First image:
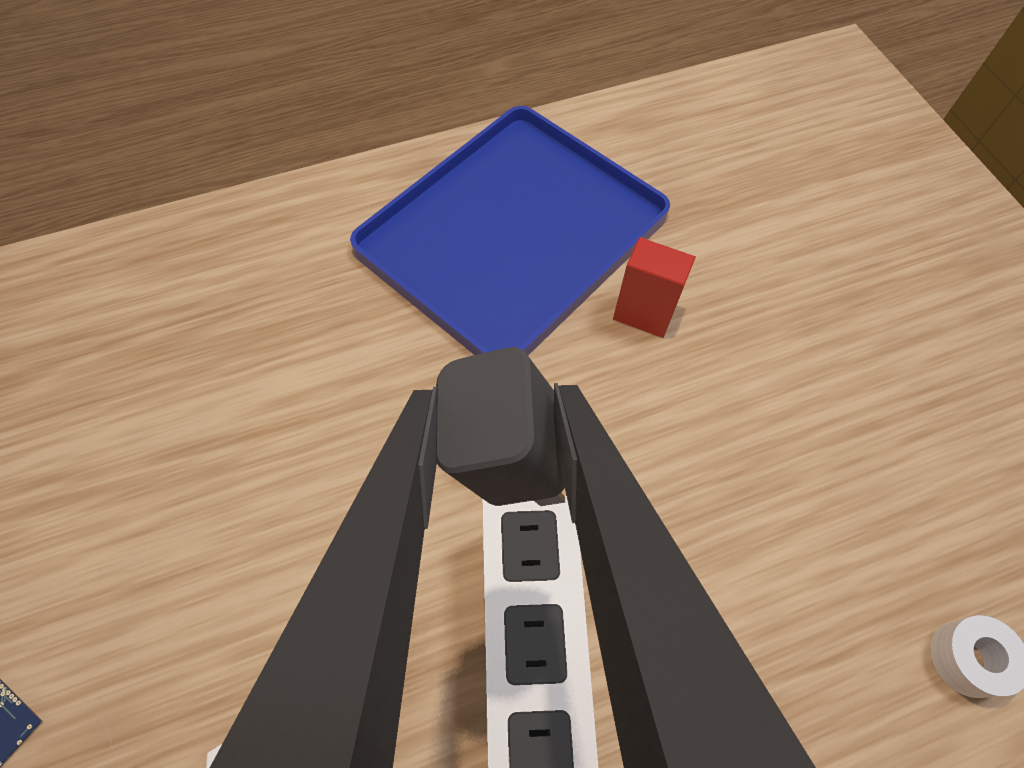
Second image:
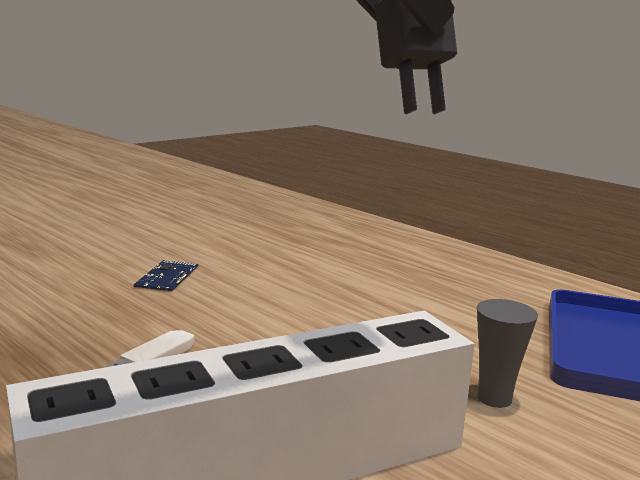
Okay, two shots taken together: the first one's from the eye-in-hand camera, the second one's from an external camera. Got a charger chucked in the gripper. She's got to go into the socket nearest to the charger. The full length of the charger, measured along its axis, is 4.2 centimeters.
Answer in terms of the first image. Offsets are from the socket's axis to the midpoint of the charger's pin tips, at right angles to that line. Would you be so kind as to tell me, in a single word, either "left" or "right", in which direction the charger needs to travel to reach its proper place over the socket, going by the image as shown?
left
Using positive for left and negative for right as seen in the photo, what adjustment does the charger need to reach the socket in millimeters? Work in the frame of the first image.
+2 mm
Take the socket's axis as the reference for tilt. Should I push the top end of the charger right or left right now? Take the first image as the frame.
Right
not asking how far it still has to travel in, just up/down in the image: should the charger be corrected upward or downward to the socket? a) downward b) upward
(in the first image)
b
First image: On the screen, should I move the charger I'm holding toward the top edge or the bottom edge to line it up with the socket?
top
